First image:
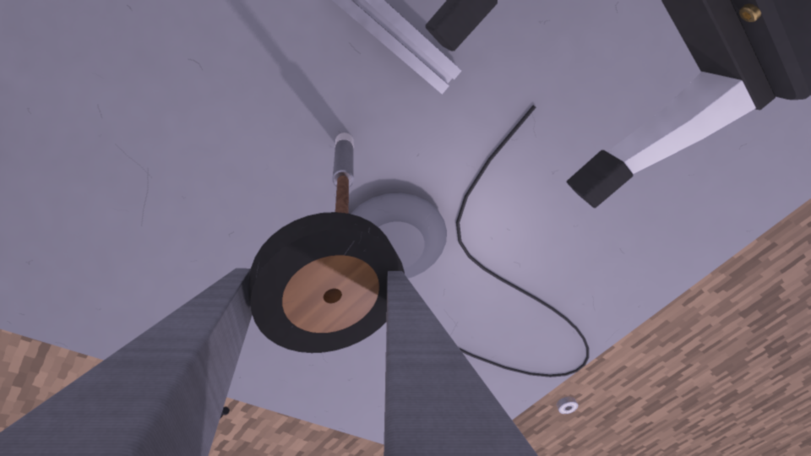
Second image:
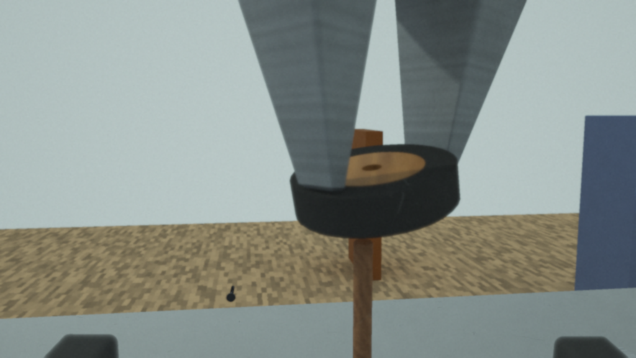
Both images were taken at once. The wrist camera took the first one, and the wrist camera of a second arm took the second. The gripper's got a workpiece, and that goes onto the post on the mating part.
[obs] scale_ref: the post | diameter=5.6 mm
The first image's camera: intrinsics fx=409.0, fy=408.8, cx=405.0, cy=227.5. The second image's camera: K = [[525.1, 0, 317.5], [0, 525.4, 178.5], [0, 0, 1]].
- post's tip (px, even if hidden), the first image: [339, 258]
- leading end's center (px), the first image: [325, 274]
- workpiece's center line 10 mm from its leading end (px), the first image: [331, 293]
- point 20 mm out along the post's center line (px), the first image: [338, 296]
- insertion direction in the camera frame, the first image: [-0.11, -0.55, 0.83]
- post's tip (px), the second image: [363, 240]
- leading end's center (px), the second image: [376, 204]
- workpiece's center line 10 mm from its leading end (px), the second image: [372, 171]
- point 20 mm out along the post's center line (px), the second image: [363, 171]
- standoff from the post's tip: 10.2 mm
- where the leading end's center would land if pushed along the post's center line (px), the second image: [375, 238]
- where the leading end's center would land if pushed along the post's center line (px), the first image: [327, 256]
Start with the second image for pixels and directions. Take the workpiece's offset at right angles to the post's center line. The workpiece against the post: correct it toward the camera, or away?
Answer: toward the camera
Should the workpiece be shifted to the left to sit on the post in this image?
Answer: Yes
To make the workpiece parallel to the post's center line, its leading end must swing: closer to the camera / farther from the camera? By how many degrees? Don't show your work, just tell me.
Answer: closer, 11.7°
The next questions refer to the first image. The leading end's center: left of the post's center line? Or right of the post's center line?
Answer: left
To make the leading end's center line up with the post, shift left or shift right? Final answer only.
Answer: right
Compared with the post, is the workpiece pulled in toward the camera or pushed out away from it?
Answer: Pulled in
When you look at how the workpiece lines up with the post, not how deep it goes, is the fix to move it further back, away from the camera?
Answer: Yes
